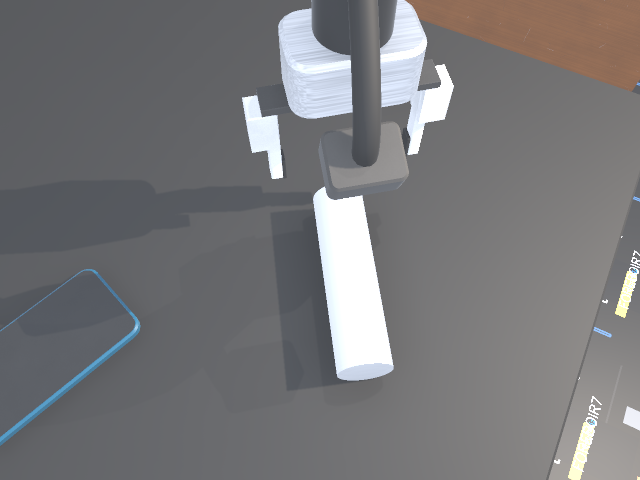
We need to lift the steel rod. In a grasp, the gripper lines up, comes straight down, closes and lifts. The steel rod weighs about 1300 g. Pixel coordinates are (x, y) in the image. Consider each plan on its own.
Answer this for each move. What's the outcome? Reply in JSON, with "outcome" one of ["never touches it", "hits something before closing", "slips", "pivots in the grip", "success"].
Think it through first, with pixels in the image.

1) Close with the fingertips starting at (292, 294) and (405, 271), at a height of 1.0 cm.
Way in: clear.
The fingers overlap it by 2.9 cm from their tips.
Width at the pads: 3.9 cm
Once gripped, the pads press on it about 5° from head-on.
Weight: about 1300 g
Center of mass: (350, 277), 0.1 cm horizontally from the middle of where it's gripped
The pads can hold that.
Answer: {"outcome": "success"}

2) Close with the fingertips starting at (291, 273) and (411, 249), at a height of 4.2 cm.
Way in: clear.
Between the pads: nothing. They close 0.3 cm short of it.
Answer: {"outcome": "never touches it"}

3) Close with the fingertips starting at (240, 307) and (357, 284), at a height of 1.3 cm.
Way in: a finger hits the steel rod at (357, 263).
Answer: {"outcome": "hits something before closing"}
